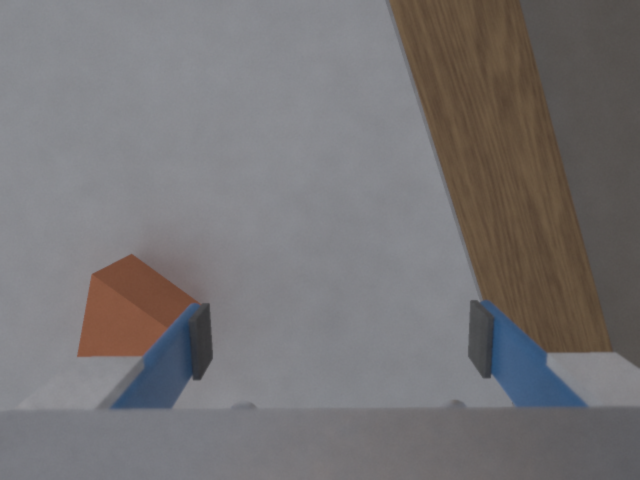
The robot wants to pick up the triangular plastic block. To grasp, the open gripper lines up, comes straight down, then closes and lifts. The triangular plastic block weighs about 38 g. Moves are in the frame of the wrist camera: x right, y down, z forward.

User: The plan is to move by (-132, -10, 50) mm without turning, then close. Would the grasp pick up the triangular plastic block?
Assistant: No

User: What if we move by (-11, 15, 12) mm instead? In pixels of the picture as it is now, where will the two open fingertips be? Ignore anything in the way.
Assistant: (189, 367) and (426, 365)

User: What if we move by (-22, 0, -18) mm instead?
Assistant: (121, 343) and (412, 340)

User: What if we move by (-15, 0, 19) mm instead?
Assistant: (182, 320) and (408, 317)

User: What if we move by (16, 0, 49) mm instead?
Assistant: (276, 308) and (469, 306)

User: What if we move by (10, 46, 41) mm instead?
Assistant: (259, 422) and (460, 421)

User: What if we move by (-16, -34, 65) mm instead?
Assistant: (209, 230) and (388, 227)

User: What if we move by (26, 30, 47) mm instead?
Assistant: (298, 378) and (493, 377)
